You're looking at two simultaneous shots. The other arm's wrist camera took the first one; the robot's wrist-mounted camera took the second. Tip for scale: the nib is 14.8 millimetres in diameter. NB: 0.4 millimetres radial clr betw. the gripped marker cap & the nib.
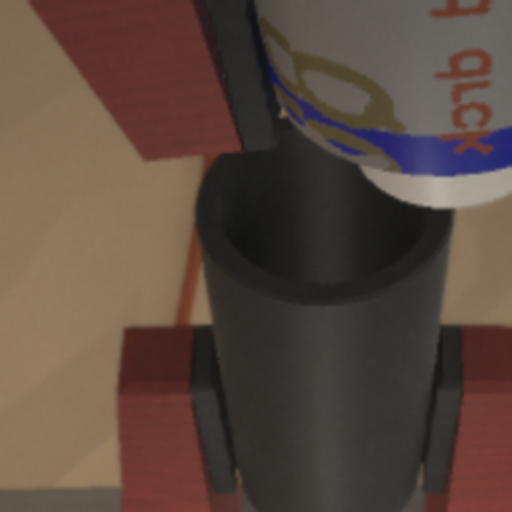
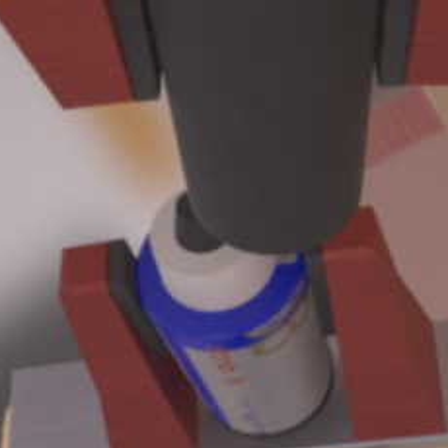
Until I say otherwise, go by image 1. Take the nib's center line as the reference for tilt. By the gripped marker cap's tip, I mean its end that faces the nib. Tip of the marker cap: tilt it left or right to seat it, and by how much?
Left by 7°
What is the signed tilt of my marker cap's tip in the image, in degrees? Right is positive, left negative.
7°
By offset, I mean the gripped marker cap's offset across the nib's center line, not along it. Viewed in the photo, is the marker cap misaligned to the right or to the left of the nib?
Left
